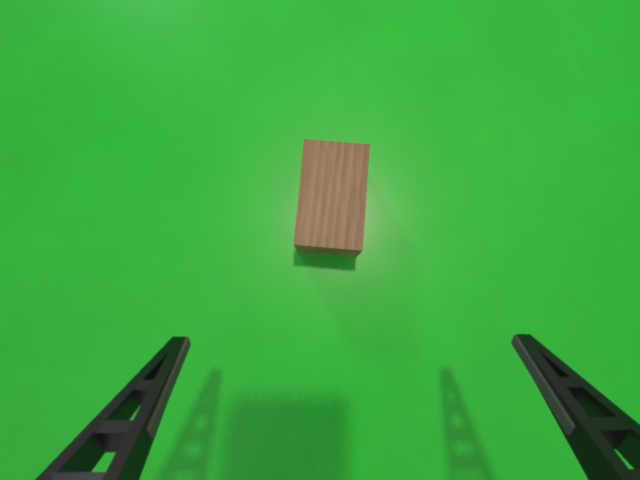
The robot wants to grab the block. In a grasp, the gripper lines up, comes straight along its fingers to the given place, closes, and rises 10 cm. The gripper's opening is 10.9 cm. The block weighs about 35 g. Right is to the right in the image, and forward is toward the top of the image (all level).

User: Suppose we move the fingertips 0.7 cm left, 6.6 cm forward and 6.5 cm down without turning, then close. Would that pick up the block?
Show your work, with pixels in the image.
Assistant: Open fingertips: (227, 202) and (425, 200)
Their height above the table: 1.5 cm
Way in: clear.
The fingers overlap it by 2.2 cm from their tips.
Width at the pads: 3.5 cm
Once gripped, the pads press on it about 5° from head-on.
Weight: about 35 g
Center of mass: (331, 201)
The pads can hold that.
Answer: Yes.
